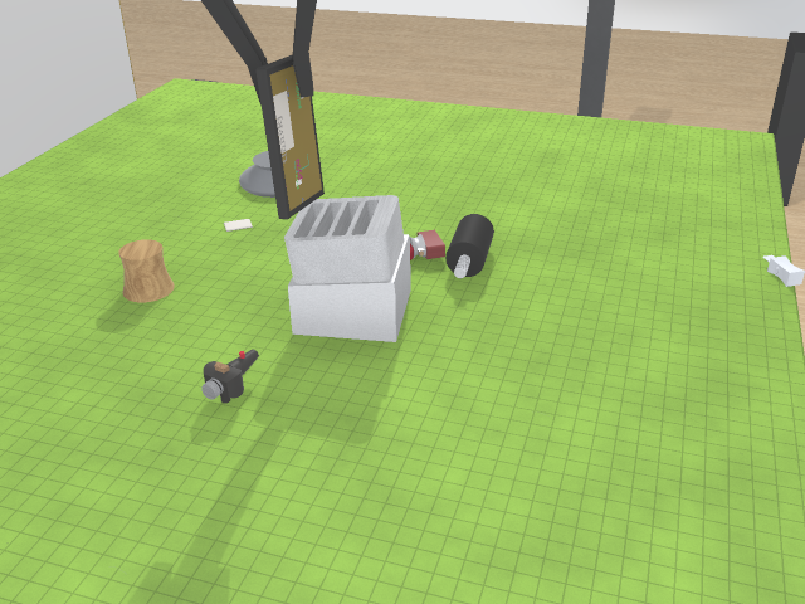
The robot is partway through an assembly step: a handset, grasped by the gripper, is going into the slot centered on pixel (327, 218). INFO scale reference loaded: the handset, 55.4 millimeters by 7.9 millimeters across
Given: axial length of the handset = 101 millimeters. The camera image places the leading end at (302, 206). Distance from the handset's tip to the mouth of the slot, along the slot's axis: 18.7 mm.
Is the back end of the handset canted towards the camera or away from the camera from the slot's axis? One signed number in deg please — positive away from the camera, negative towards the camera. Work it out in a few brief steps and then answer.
If it were straight, the handset would be seen about 67° from end-on
It's seen about 72° from end-on
Its back end leans 72 - 67 = 5° away from the camera, so its leading end points towards the camera
Answer: 5

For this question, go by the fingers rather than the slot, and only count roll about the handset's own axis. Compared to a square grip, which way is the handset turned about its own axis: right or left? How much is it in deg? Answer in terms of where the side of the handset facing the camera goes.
Left, 26 degrees

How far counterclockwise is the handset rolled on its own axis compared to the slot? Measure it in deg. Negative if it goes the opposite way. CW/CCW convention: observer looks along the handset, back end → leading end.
-13

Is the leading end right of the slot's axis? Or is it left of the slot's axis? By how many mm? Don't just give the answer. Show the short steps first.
Leading end at (302, 206), slot at (327, 218)
Gap along the axis ≈ 18.7 mm
Pushed straight in, it lands at (307, 229)
Its miss has a component of 22.5 px left
Scale that way ≈ 1.38 px/mm
Offset = 22.5 / 1.38 = 16.3 mm
Answer: Left, 16.3 mm
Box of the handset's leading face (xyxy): [280, 194, 323, 219]
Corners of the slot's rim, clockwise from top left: (330, 201), (342, 201), (325, 236), (311, 236)
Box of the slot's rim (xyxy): [311, 201, 342, 236]
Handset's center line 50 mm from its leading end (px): (292, 136)
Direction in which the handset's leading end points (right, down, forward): [0.08, 0.90, 0.42]
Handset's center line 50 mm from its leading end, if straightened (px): (288, 139)
